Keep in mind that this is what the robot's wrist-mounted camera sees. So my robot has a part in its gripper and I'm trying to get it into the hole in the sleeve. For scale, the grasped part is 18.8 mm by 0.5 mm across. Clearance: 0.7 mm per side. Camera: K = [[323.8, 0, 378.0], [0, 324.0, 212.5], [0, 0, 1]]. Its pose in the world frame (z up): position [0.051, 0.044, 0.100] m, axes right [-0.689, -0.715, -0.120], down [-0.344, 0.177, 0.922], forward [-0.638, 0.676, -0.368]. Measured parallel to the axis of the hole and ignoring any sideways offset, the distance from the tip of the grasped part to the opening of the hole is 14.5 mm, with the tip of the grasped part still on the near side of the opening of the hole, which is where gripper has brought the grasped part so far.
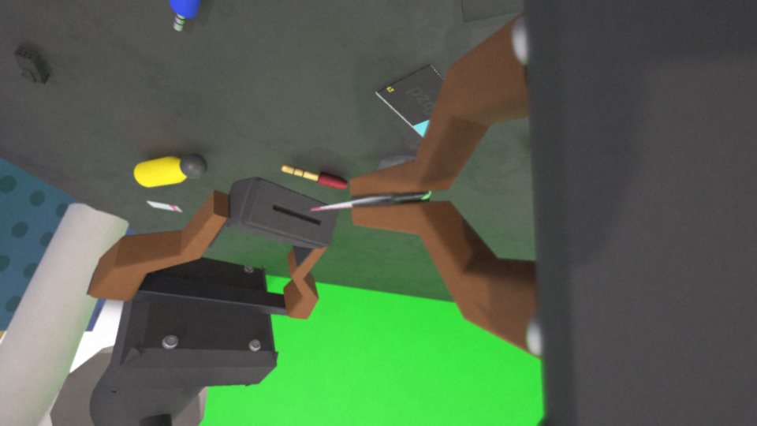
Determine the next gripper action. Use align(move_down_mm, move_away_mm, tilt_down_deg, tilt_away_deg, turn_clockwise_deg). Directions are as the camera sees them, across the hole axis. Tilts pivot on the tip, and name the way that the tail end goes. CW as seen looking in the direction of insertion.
align(2.0, -4.1, 3, 5, 22)
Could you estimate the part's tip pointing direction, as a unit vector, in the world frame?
[-0.11, 0.98, -0.15]
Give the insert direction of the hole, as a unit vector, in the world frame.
[0.00, 0.99, -0.17]
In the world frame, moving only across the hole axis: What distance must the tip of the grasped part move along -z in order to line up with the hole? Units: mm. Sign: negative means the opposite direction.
-3
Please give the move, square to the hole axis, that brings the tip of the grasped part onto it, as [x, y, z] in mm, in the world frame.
[3.1, 0.6, 3.3]
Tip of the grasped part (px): (331, 208)
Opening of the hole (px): (298, 215)
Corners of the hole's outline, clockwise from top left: (274, 203), (322, 220), (320, 225), (272, 209)
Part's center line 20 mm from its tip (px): (365, 202)
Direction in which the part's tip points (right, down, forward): [-0.61, 0.07, 0.79]
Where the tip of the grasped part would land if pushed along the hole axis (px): (308, 209)
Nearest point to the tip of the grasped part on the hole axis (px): (321, 214)
